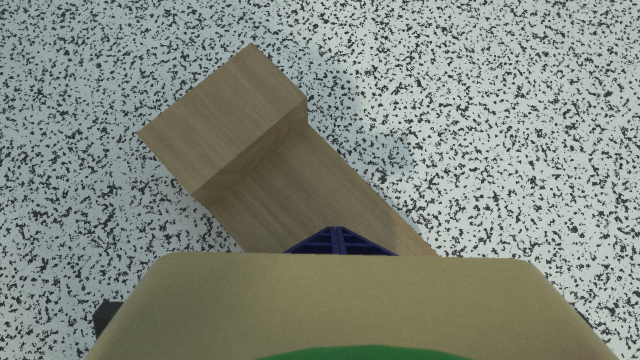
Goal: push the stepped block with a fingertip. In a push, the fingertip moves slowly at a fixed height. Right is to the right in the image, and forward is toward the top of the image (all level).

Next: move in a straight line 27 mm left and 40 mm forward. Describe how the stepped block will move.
It slides along with almost no turn.

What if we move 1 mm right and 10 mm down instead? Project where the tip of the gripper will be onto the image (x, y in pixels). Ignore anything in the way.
[337, 243]

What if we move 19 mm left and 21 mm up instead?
[267, 228]
